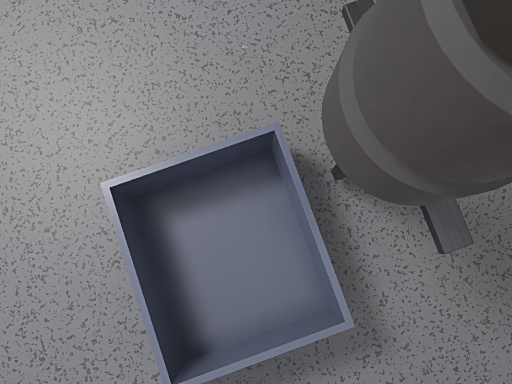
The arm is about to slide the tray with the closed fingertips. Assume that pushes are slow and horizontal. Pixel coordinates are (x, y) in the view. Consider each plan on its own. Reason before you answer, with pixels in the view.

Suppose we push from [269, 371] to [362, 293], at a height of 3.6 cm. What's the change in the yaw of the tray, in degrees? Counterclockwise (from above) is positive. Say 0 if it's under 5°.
Center of mass: [228, 252]
Looking along the push, its line passes 6.5 cm right of the center of mass.
Pushing on the right turns it counterclockwise.
Answer: 11

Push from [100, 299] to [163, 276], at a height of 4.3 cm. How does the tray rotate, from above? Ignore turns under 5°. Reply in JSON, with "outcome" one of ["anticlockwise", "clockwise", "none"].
Center of mass: [228, 252]
Looking along the push, its line passes 0.1 cm right of the center of mass.
That leaves almost no lever to turn it.
Answer: {"outcome": "none"}

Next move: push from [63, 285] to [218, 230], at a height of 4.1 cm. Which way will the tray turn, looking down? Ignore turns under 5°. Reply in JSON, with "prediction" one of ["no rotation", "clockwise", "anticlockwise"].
Center of mass: [228, 252]
Looking along the push, its line passes 1.3 cm left of the center of mass.
Pushing on the left turns it clockwise.
Answer: {"prediction": "clockwise"}
